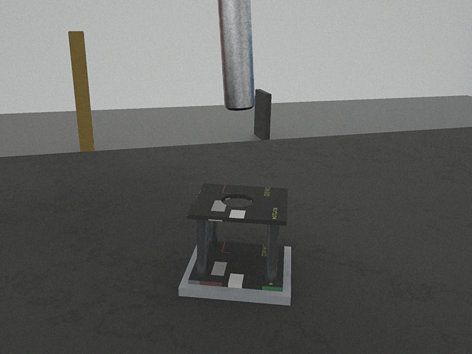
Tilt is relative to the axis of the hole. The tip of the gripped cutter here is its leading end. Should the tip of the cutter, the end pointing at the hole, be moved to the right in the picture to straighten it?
No
